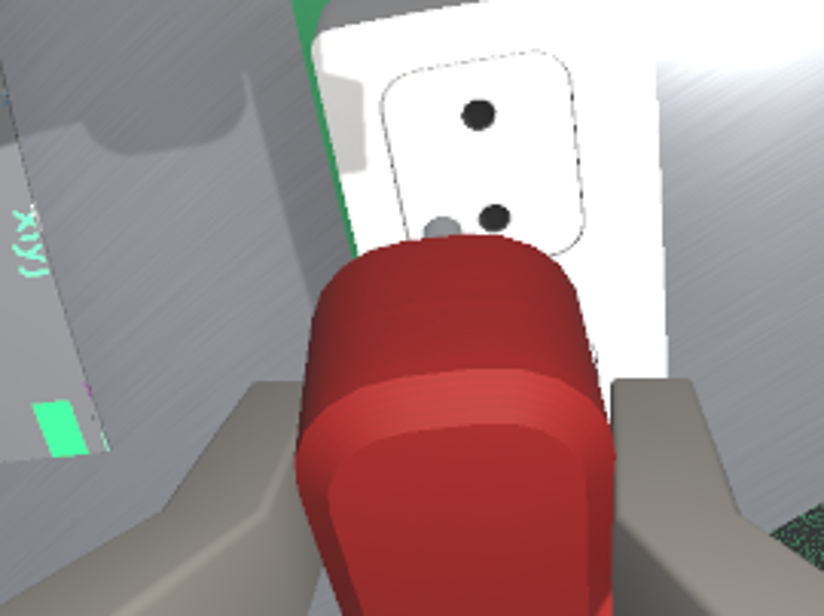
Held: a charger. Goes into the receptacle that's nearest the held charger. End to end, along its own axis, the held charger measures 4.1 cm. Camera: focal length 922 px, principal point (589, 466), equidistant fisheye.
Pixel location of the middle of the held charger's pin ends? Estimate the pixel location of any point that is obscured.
(451, 300)
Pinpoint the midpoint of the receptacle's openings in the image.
(486, 168)
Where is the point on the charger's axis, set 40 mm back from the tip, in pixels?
(470, 572)
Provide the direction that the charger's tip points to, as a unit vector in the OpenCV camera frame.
[-0.15, -0.70, 0.69]
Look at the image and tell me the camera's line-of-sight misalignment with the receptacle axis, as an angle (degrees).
24°
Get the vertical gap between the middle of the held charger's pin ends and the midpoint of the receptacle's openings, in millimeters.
47.2 mm
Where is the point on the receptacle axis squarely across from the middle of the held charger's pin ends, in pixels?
(527, 326)
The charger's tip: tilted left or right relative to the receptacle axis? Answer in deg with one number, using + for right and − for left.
3
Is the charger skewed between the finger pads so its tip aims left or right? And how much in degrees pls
left, 9°
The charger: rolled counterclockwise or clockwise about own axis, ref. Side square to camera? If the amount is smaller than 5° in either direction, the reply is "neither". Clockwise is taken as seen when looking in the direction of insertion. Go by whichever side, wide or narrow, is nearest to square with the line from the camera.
neither
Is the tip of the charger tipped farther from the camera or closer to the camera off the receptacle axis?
closer
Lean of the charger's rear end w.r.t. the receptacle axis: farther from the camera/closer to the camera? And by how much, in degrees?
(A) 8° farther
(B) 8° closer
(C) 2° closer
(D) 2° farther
D
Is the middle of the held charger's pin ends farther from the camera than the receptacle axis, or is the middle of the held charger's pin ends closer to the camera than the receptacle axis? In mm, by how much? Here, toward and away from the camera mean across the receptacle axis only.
closer, 5.7 mm
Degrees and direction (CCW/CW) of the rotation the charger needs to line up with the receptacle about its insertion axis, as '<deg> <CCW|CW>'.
3 CCW
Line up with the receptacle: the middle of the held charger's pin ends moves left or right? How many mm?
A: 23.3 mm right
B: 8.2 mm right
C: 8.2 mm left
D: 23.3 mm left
B
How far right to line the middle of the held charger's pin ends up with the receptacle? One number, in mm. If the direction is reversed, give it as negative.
8.2
